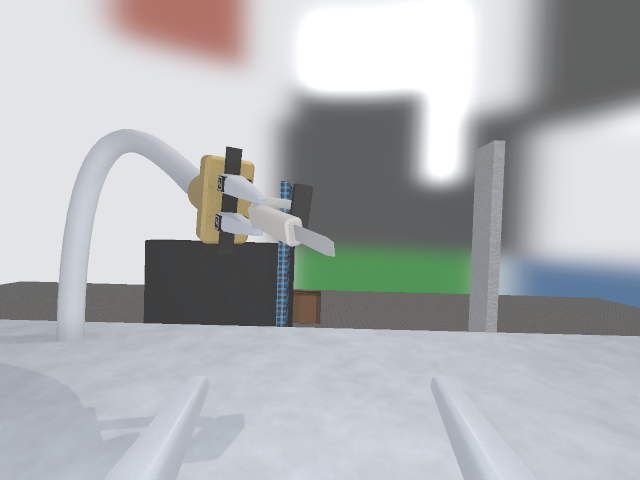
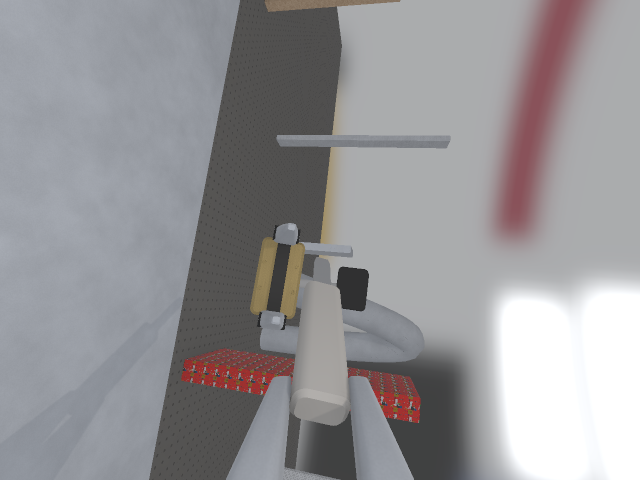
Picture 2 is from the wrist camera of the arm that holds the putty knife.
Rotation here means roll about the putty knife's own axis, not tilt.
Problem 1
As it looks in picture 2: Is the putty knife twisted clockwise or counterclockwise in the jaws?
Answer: Clockwise
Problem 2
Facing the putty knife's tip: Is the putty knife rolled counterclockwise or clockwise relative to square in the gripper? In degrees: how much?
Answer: Counterclockwise, 15.8°
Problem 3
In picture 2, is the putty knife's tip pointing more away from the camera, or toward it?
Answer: Away
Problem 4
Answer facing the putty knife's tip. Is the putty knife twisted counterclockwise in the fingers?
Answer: Yes
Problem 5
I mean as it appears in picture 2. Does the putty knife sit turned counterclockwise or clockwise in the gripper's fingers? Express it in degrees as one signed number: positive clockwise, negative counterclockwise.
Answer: +15.8
